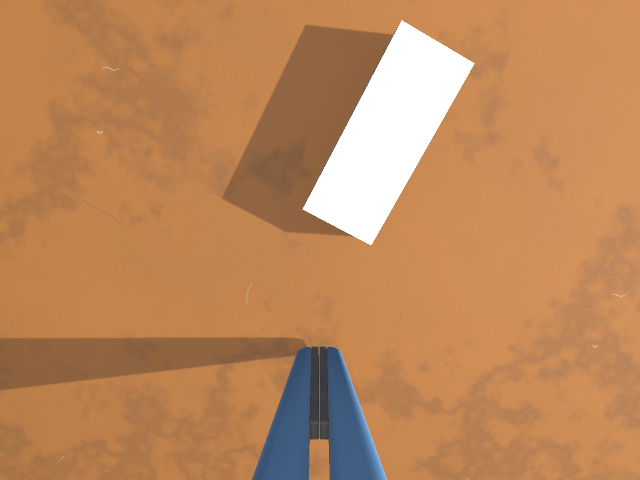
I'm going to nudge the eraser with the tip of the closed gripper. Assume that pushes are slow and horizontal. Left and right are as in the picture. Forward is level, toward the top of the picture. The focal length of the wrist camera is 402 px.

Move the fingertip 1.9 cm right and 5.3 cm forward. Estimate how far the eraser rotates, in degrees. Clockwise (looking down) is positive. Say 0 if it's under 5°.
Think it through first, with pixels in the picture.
The push goes from (319, 353) to (388, 179).
In the picture, it goes mostly up.
The center of mass is at (382, 139).
The push's line passes right of the center of mass.
Pushing up, right of the center of mass, turns it counterclockwise.
Answer: -11

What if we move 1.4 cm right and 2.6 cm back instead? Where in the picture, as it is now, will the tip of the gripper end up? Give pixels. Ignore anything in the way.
(362, 428)

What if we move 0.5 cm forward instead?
(319, 339)
